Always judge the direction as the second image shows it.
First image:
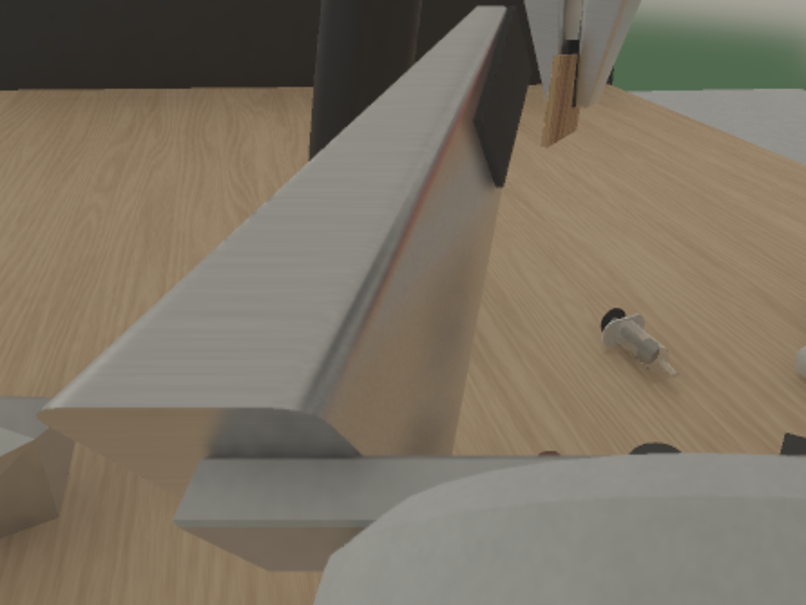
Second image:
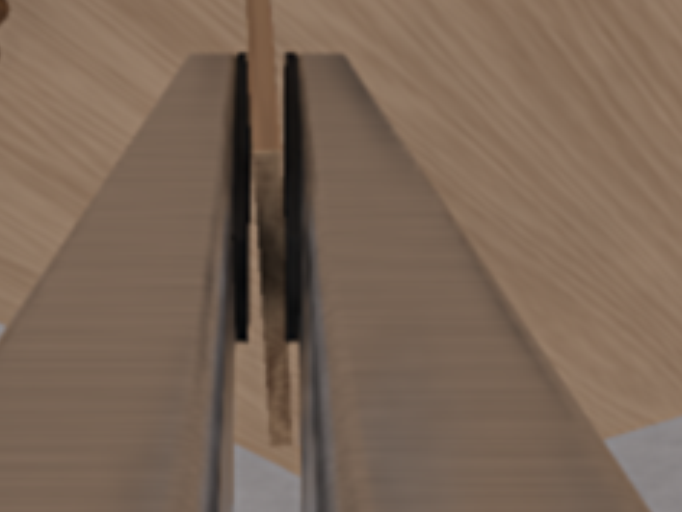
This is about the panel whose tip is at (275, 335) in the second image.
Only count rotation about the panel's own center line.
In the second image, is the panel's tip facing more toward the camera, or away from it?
away
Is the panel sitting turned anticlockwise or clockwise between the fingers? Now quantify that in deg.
anticlockwise, 2°
